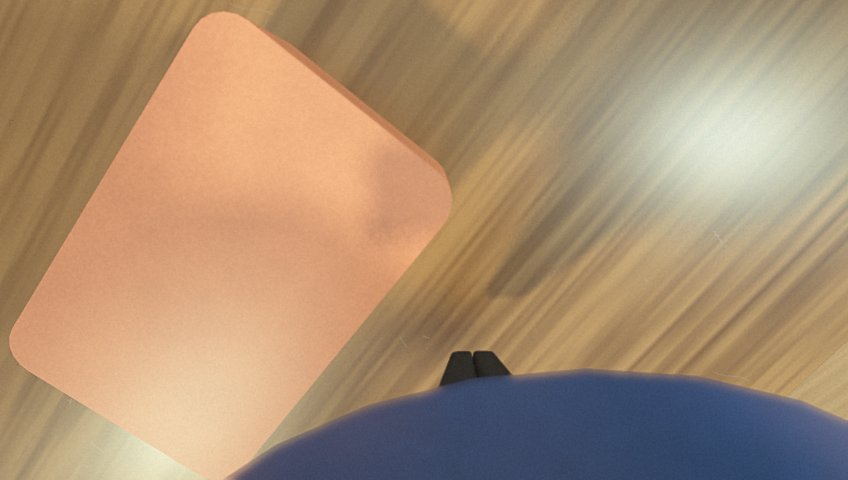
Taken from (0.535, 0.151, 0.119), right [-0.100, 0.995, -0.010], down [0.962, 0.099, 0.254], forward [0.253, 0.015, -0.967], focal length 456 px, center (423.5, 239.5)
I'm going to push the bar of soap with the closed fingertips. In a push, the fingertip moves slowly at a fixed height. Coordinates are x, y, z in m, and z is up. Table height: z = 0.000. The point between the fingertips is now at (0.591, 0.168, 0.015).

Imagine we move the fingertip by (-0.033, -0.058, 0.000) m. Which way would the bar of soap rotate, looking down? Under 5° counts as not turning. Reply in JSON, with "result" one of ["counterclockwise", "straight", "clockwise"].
{"result": "counterclockwise"}
